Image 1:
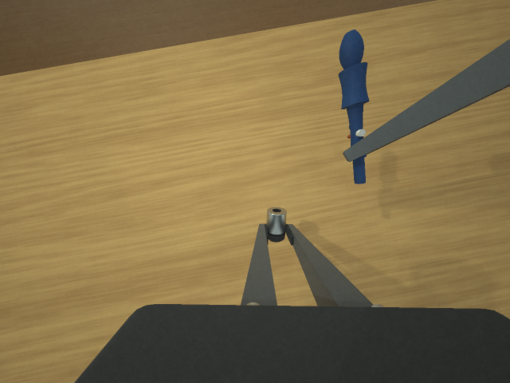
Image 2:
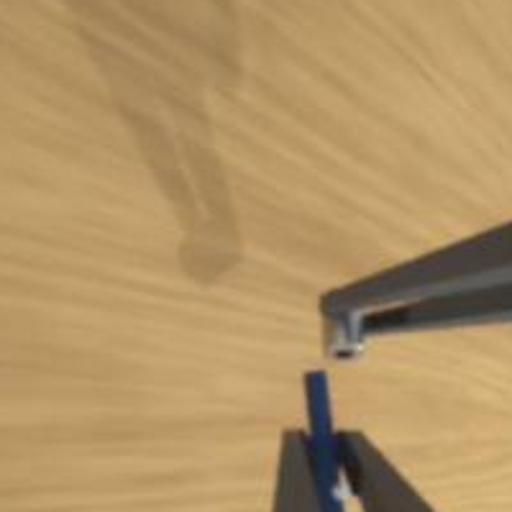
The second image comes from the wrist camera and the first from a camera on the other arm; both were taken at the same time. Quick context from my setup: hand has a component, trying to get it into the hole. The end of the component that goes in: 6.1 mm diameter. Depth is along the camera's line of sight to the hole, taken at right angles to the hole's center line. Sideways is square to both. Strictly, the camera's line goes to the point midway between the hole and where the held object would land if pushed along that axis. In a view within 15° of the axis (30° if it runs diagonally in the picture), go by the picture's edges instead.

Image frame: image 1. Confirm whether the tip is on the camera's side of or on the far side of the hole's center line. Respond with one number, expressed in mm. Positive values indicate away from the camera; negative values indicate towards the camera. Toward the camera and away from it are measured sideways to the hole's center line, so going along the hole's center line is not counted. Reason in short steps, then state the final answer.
Image 1: tip at [360, 182], hole at [276, 210]
Image 2: tip at [314, 372], hole at [344, 354]
Let g be the gap along the axis, d the offset away from image 1's camera, and s the offset to the right in image 1
s ≈ 51.8 mm
In image 1 it looks 20.5 mm out along the axis: 0.92 g + 0.39 d - 0.09 s = 20.5
In image 2 it looks -7.9 mm across the axis (right is positive): -0.98 d - 0.18 s = -7.9
Solving: g = 28.0 mm, d = -1.5 mm
Answer: -1.5

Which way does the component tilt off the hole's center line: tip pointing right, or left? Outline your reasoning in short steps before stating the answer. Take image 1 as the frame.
Tip at [360, 182]
50 mm back along its center line: [354, 95]
If it were straight, that would be at [378, 91]
The difference has a component of 24.6 px left
At about 2.16 px/mm, that's 24.6 / 2.16 = 11.4 mm
Its back end leans asin(11.4 / 50) = 13° that way, so its tip points right
Answer: Right
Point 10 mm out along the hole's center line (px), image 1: [277, 198]
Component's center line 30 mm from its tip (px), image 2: [329, 493]
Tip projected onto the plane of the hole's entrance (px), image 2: [309, 280]
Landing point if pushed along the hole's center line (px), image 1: [351, 223]
